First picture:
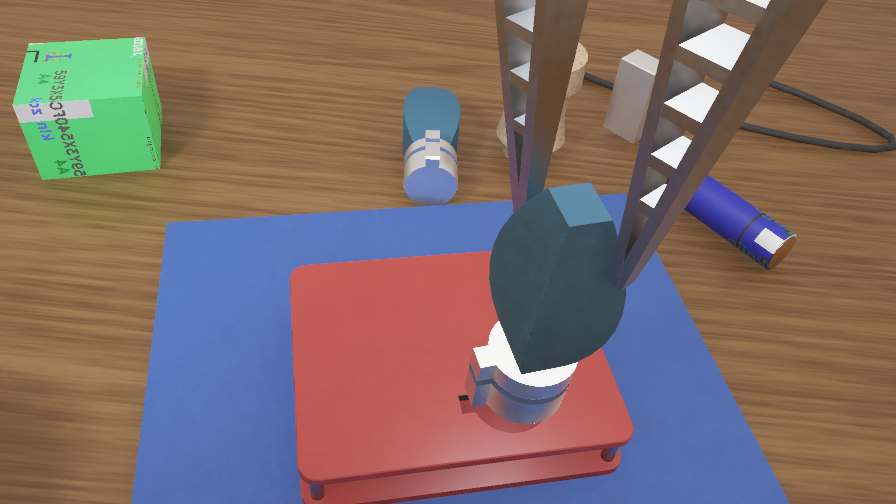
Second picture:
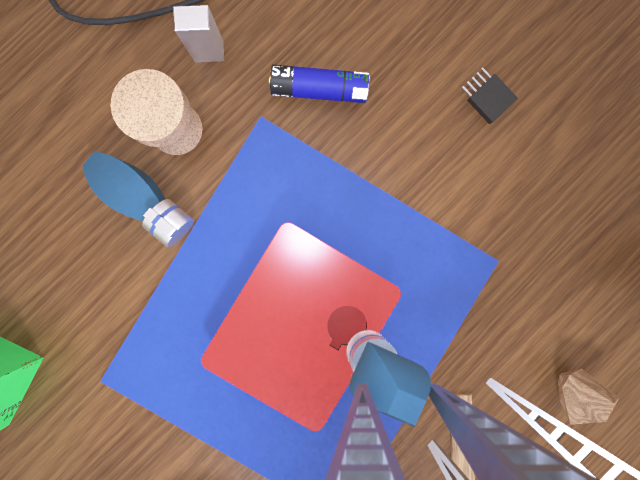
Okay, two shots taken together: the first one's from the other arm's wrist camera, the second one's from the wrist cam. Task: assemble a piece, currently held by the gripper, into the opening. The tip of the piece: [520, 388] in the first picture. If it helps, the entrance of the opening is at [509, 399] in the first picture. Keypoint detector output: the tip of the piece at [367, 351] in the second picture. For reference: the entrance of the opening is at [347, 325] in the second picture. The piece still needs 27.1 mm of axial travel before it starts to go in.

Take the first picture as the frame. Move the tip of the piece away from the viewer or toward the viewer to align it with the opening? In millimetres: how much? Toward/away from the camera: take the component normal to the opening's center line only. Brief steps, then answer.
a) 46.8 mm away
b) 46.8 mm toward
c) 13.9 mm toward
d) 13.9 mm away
The first picture: tip at [520, 388], opening at [509, 399]
The second picture: tip at [367, 351], opening at [347, 325]
Let g be the gap along the axis, d the offset away from the first picture's camera, and s the offset to the right in the first picture
s ≈ 2.7 mm
In the first picture it looks 4.2 mm out along the axis: 0.58 g + 0.82 d - 0.01 s = 4.2
In the second picture it looks 19.3 mm out along the axis: 0.24 g - 0.96 d - 0.18 s = 19.3
Solving: g = 26.9 mm, d = -13.9 mm
Answer: d
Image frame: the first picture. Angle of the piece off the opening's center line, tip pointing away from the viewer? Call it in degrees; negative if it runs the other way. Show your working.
If it were straight, the piece would be seen about 36° from end-on
It's seen about 34° from end-on
Its tail end leans 36 - 34 = 2° toward the viewer, so its tip points away from the viewer
Answer: 2
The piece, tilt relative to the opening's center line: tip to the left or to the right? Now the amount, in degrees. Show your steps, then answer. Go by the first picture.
Tip at [520, 388]
50 mm back along its center line: [553, 287]
If it were straight, that would be at [546, 280]
The difference has a component of 7.9 px to the right
At about 3.75 px/mm, that's 7.9 / 3.75 = 2.1 mm
Its tail end leans asin(2.1 / 50) = 2° that way, so its tip points to the left
Answer: 2° left
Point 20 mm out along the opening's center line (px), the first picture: [517, 365]
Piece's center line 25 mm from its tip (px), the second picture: [376, 364]
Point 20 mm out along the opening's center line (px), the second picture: [350, 332]
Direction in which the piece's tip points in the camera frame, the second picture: [-0.08, -0.01, 1.00]
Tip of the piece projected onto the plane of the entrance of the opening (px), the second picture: [361, 340]
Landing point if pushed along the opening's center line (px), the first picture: [509, 433]
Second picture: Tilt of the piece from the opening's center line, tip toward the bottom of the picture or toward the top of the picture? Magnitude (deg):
0°
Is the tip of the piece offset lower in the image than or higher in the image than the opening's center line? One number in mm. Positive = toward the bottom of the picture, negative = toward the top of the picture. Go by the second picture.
10.1
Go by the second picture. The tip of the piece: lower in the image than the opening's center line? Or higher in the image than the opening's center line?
Lower
